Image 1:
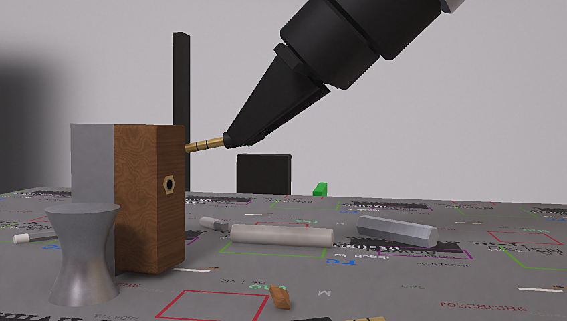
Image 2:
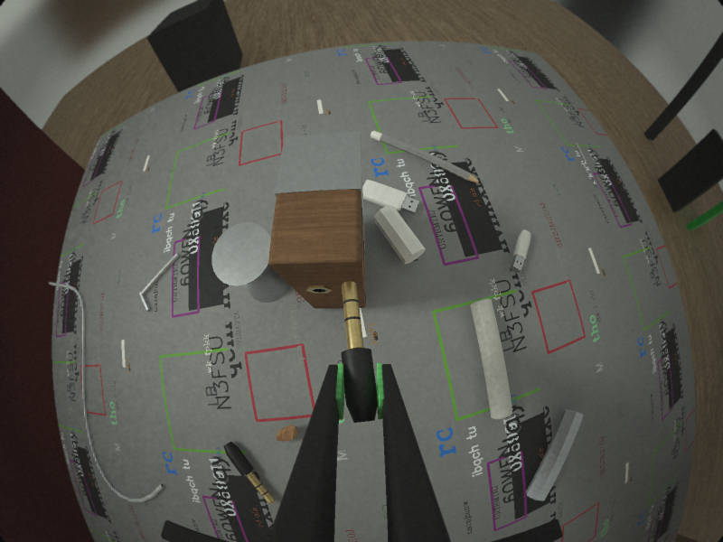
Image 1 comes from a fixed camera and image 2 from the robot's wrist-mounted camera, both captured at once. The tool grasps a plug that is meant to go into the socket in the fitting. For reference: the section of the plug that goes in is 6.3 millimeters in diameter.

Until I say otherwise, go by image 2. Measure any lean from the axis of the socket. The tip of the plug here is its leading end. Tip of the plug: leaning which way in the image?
Left
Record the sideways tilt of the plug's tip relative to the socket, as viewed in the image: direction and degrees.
Left, 4°
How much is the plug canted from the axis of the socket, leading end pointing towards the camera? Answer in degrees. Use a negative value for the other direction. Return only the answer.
-13
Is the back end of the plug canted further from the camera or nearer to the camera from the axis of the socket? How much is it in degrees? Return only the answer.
nearer, 13°
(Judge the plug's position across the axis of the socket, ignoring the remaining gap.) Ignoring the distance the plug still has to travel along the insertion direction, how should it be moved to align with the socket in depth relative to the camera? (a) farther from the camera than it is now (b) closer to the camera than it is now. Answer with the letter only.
a
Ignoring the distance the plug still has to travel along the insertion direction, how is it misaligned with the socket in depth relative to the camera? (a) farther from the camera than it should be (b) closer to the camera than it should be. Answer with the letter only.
b
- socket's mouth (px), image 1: [169, 184]
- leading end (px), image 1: [185, 148]
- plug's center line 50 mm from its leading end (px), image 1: [253, 135]
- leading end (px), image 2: [348, 282]
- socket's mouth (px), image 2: [319, 290]
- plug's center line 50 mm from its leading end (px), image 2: [362, 403]
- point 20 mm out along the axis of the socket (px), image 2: [318, 329]
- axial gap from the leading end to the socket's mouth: 2.7 mm
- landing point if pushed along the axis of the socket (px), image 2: [348, 276]
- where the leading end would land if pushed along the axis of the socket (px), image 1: [182, 148]
